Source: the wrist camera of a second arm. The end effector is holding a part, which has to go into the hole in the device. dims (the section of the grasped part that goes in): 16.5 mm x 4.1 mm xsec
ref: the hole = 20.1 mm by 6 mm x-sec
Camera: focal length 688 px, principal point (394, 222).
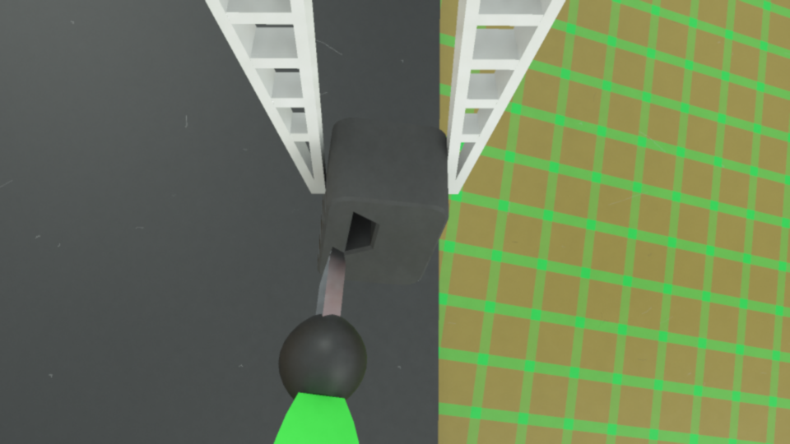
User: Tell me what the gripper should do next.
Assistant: Swing the part's back end 2.4 degrees right, pivoting on its tip. Roll it 4.2 degrees counterclockwise, as seen from its back end. Shift the part 6 mm right and 2 mm away from the camera. Then guide it straight in.

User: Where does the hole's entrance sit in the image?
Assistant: (360, 236)

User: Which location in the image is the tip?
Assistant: (334, 258)

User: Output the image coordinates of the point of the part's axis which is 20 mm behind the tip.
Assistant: (325, 339)

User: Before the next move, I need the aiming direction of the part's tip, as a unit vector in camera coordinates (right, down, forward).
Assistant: [0.06, -0.87, 0.50]

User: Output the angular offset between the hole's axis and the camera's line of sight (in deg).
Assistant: 60.6

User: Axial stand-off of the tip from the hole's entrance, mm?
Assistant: 8 mm

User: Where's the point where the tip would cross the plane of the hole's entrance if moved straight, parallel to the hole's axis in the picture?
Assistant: (336, 229)

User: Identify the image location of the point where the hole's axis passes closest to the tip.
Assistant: (359, 264)

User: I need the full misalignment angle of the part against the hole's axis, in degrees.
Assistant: 2.6
